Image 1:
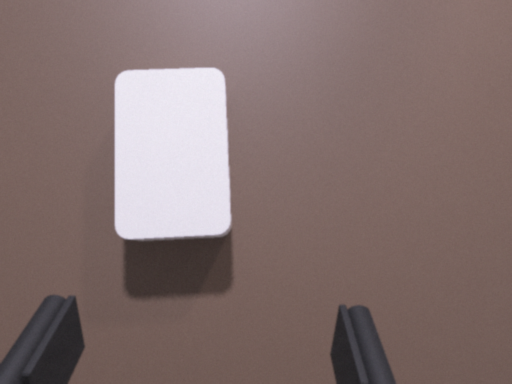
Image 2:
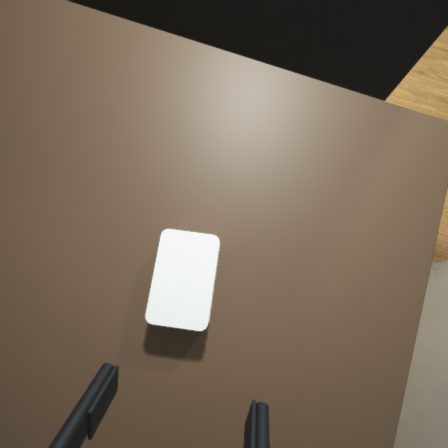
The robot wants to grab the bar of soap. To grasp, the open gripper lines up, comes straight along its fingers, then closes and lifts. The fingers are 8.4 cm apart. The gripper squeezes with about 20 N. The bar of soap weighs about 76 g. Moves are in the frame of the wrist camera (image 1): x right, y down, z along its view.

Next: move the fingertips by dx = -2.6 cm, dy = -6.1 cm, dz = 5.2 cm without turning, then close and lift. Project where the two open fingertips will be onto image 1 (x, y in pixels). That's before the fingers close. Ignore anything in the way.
[74, 152] and [257, 160]

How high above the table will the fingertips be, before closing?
2.3 cm

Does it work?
Yes.
